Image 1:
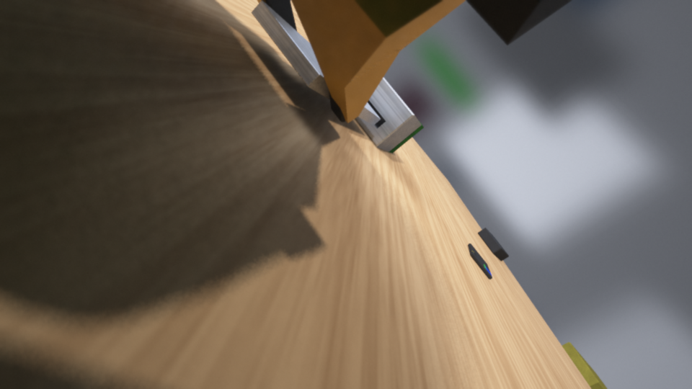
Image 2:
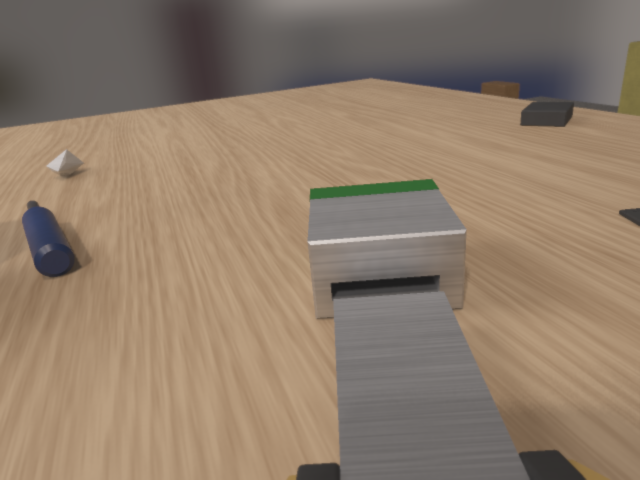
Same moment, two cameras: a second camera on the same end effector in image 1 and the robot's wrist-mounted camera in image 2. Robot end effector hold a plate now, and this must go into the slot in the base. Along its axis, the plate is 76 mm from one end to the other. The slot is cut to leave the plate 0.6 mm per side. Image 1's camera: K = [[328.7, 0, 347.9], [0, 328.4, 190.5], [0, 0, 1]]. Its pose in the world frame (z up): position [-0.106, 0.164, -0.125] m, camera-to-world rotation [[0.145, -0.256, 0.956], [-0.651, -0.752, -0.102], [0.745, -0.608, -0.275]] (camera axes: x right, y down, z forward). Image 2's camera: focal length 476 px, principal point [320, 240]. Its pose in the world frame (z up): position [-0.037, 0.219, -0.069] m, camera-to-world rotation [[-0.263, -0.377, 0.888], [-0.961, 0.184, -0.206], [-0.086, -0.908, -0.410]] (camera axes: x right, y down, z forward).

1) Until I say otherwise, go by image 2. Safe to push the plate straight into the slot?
Yes. It's lined up and straight, so guide it straight in.
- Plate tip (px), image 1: [359, 100]
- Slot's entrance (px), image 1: [363, 103]
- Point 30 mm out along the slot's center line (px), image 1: [345, 88]
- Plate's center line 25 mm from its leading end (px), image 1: [343, 87]
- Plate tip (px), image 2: [388, 302]
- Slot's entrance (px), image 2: [385, 288]
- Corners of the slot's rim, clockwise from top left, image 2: [330, 282], [439, 274], [439, 293], [331, 301]
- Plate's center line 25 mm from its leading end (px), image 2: [402, 362]
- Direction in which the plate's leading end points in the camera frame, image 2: [0.00, -0.41, 0.91]
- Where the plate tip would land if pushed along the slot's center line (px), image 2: [385, 288]
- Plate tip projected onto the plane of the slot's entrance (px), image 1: [363, 103]
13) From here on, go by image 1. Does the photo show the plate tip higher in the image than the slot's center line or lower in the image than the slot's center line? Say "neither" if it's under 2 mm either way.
neither
